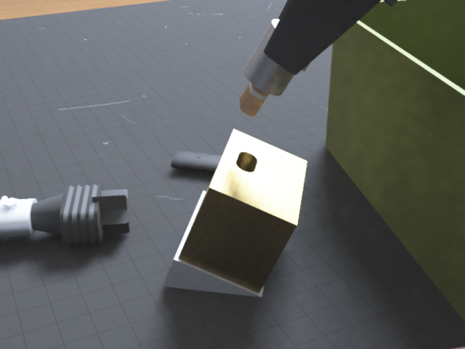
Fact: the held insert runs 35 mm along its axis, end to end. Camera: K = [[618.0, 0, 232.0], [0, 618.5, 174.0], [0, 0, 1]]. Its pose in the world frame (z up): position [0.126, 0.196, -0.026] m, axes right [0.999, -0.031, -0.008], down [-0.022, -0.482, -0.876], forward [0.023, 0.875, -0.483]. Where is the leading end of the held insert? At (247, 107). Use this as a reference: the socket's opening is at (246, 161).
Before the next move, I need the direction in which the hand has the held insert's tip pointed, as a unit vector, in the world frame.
[-0.48, 0.08, -0.87]
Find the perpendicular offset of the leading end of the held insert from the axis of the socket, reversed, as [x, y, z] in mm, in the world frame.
[6.1, -10.2, -3.3]
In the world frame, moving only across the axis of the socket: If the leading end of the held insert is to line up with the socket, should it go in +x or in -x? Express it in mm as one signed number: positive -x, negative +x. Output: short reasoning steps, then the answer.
Move right ≈ 9.0 mm, along [0.90, -0.22, -0.37]
Move away from the camera ≈ -8.4 mm, along [0.24, 0.97, -0.01]
x: 9.0 × 0.9 + -8.4 × 0.24 = 6.1 mm
So: -6.1
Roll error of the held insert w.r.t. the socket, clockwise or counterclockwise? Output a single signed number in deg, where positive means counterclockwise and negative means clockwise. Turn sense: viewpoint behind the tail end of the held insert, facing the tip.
11
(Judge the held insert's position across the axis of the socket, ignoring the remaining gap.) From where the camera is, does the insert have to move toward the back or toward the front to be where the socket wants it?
front
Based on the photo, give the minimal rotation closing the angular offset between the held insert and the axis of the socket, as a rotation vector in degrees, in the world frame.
[-1, -7, 0]
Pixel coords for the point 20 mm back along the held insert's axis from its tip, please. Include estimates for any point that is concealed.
(272, 66)
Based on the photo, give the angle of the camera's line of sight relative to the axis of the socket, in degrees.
61 deg
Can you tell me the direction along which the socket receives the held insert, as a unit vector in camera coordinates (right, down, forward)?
[-0.36, 0.78, 0.51]
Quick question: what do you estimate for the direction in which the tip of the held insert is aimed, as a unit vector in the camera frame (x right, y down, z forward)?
[-0.47, 0.74, 0.48]
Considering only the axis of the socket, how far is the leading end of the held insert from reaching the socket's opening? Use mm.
18.2 mm
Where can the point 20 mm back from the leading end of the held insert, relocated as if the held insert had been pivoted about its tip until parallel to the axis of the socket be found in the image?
(266, 63)
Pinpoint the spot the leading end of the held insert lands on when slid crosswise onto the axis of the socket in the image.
(264, 124)
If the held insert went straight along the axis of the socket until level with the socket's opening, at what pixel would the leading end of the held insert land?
(230, 143)
